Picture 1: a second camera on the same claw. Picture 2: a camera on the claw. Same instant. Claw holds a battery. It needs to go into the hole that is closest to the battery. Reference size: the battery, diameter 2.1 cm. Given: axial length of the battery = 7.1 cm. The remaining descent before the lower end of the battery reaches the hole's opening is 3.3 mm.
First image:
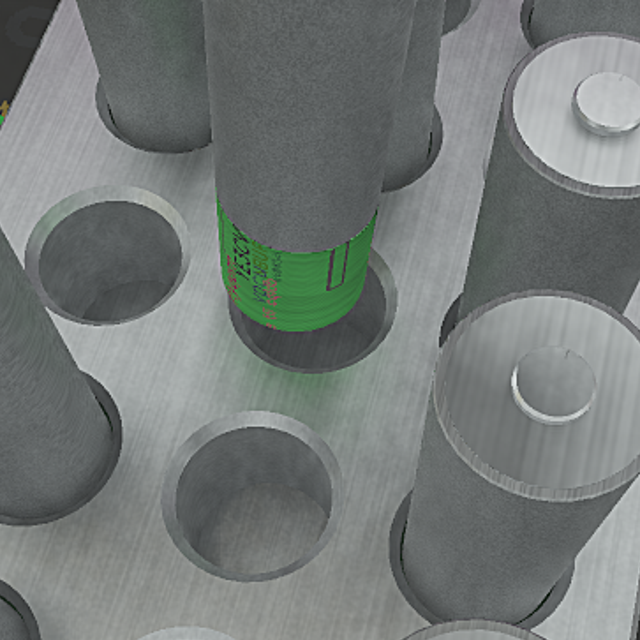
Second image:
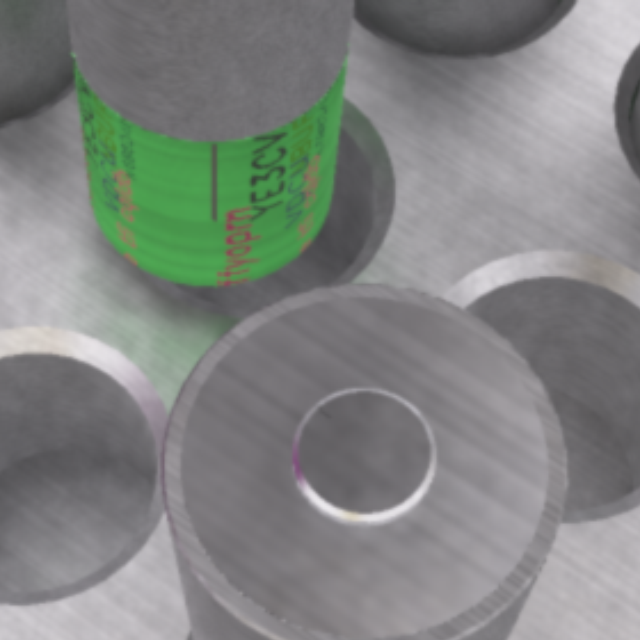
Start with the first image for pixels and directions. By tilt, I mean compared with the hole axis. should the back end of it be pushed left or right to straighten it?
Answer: left
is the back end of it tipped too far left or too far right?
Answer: right
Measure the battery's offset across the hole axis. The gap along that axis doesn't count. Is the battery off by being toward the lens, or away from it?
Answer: Away from the lens, 3.0 mm.
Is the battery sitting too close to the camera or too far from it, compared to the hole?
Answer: Too far
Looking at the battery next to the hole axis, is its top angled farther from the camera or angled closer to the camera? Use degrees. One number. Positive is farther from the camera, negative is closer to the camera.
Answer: -1
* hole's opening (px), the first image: (312, 298)
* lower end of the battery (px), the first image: (293, 269)
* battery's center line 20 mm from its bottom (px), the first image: (298, 179)
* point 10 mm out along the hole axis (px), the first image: (310, 258)
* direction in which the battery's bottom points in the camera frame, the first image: [-0.09, 0.33, 0.94]
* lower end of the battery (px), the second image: (210, 185)
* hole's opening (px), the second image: (253, 190)
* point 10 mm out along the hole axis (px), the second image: (250, 124)
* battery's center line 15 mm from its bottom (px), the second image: (210, 68)
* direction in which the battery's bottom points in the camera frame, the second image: [-0.01, 0.39, 0.92]
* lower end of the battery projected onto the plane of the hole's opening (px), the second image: (212, 205)
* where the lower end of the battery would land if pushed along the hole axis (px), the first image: (294, 282)
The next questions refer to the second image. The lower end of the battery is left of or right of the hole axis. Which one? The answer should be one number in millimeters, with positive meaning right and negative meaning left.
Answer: -3.7
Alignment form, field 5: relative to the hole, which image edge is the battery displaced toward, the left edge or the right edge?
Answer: Left edge
